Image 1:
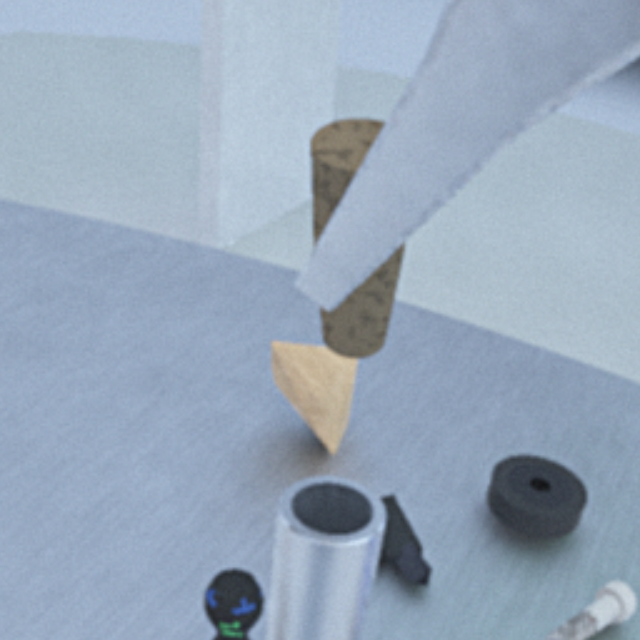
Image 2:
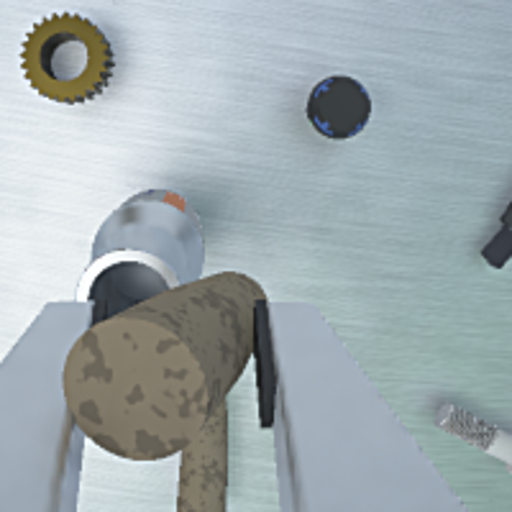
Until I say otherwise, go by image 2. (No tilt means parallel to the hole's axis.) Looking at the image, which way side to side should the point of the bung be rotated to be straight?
Left

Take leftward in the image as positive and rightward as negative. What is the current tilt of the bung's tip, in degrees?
-17°

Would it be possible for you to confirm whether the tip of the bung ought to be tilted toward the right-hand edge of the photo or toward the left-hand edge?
It ought to be tilted toward the left-hand edge.

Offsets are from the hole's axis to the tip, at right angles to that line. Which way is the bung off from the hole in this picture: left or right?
right

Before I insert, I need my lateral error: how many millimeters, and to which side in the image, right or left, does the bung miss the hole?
18.6 mm, right

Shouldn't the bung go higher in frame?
No

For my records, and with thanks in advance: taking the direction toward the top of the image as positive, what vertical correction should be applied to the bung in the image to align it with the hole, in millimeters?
-4.5 mm
